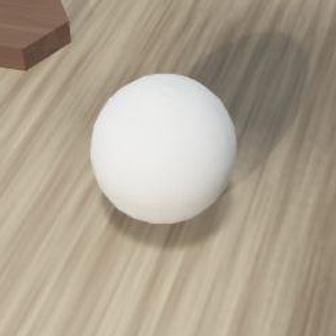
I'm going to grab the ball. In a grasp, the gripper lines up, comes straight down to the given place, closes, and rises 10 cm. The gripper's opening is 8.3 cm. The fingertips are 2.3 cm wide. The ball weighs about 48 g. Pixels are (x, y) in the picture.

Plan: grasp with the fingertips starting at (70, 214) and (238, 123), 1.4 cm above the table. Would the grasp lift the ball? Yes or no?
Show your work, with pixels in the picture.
Way in: clear.
The fingers overlap it by 3.9 cm from their tips.
Width at the pads: 5.2 cm
Once gripped, the pads press on it head-on.
Weight: about 48 g
Center of mass: (162, 151), 0.4 cm horizontally from the middle of where it's gripped
The pads can hold that.
Answer: Yes
